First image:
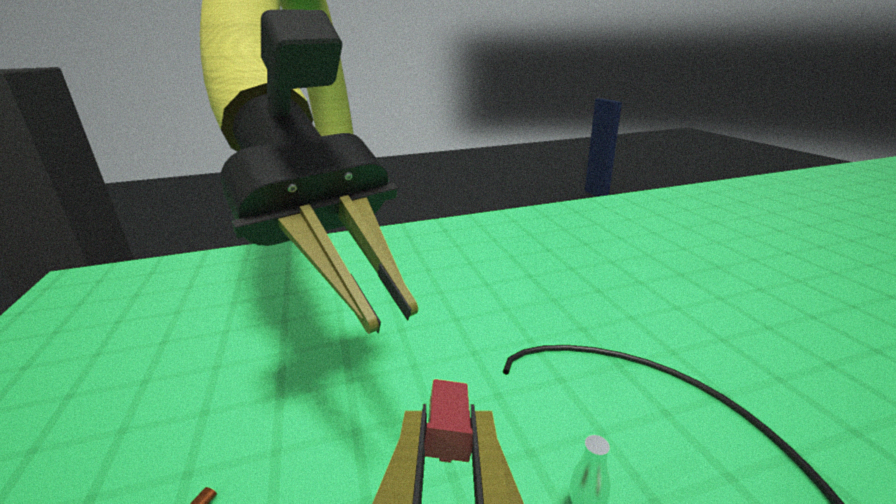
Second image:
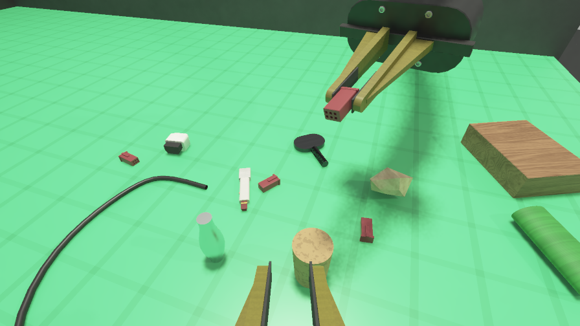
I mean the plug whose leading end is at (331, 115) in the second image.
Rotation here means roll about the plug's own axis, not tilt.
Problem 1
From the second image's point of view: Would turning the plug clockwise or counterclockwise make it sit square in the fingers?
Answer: Clockwise

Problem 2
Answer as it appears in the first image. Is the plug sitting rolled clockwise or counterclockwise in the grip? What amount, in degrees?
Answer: 8.6° clockwise

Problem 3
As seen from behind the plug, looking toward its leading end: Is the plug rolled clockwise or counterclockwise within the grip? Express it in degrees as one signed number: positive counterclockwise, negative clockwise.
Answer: -8.6

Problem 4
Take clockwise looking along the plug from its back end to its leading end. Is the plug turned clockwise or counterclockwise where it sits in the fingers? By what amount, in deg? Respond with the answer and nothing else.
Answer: 8.6° clockwise
